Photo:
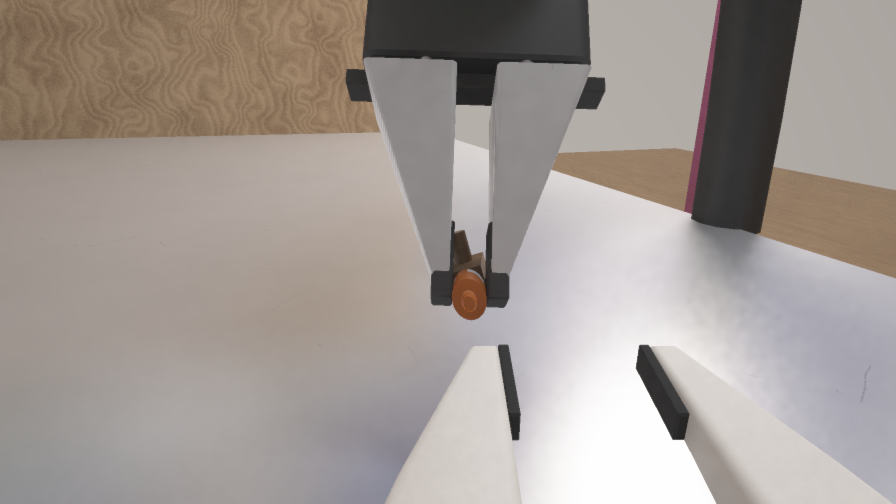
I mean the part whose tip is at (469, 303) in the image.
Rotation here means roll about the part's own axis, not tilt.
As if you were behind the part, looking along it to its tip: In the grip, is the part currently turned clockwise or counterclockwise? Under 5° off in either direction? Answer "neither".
Clockwise
